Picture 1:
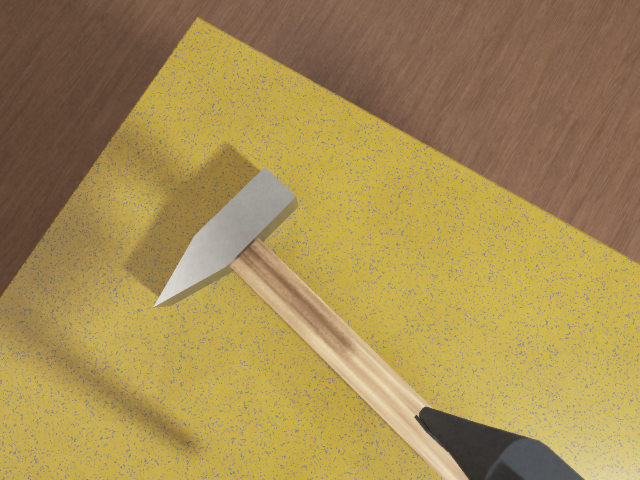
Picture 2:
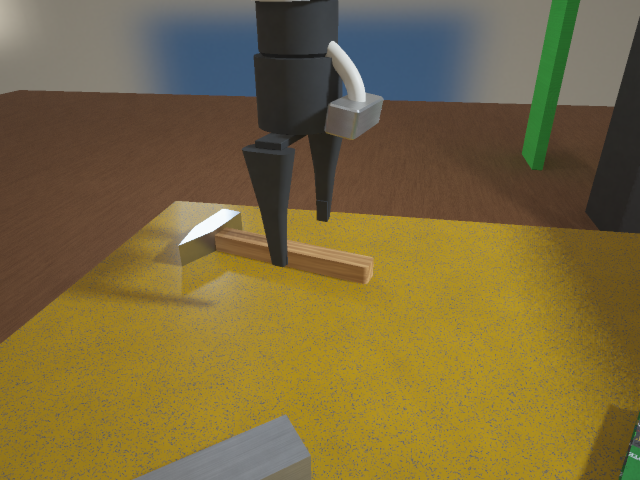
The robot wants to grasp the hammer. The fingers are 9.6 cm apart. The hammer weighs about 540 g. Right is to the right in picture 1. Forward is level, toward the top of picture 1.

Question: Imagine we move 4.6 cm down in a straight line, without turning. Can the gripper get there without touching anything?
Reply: No
